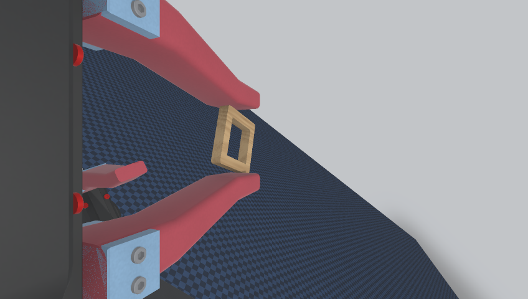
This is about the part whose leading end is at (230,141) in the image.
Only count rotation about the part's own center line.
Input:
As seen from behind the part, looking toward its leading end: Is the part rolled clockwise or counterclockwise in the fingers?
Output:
clockwise
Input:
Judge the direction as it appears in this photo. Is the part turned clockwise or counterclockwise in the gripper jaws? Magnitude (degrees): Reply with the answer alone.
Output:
15.4° clockwise
